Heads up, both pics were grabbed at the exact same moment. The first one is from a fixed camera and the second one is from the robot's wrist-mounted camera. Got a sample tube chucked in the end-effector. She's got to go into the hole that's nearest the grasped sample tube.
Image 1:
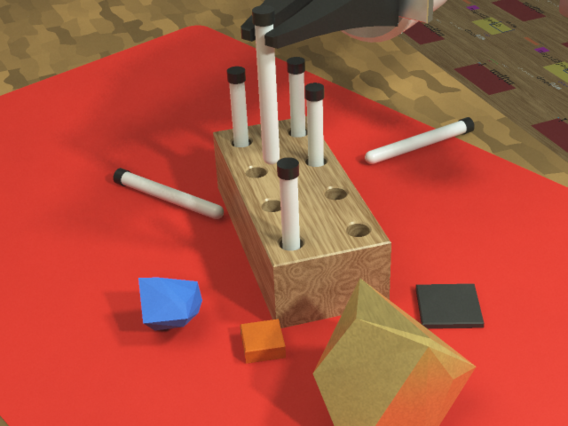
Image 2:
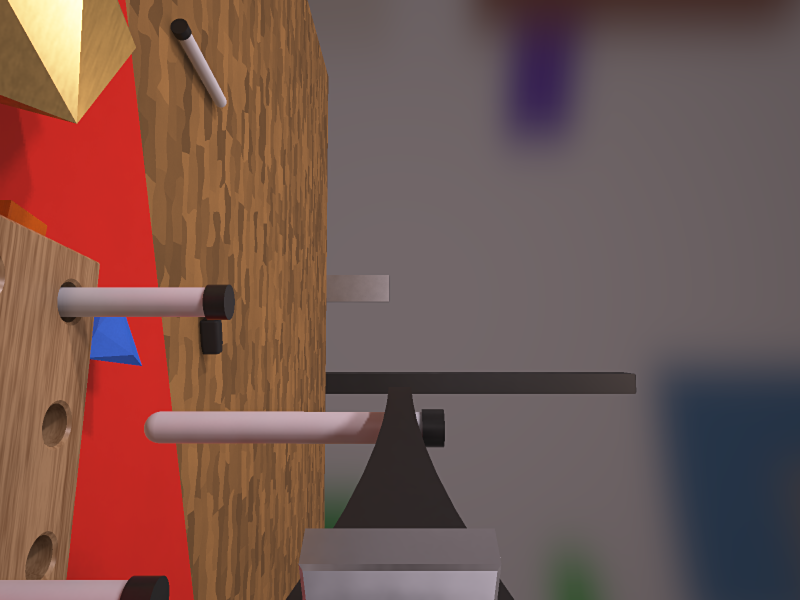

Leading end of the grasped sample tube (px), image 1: (271, 163)
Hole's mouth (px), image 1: (272, 204)
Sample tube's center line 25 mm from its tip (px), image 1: (269, 120)
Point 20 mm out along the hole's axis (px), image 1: (270, 172)
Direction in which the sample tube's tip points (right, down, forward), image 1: [0.05, 0.82, 0.57]
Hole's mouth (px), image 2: (57, 425)
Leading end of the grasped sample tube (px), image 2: (145, 427)
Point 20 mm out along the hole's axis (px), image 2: (129, 425)
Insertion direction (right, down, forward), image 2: [-1.00, 0.00, 0.00]
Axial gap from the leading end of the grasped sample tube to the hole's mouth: 25 mm
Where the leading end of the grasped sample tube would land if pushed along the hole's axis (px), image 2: (55, 427)
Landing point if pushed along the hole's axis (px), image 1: (273, 203)
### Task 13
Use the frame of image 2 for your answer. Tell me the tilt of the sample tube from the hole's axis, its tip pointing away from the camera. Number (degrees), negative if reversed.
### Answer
0
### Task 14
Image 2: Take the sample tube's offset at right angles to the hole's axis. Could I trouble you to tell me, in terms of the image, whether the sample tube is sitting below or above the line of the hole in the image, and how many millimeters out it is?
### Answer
Below, 1 mm
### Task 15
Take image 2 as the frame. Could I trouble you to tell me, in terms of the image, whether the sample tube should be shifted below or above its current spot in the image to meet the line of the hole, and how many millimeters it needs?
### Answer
Above, 1 mm
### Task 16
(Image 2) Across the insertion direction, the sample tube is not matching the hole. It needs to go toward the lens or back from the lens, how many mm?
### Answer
Back from the lens, 1 mm.
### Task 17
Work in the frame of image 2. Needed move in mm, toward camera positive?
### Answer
-1 mm
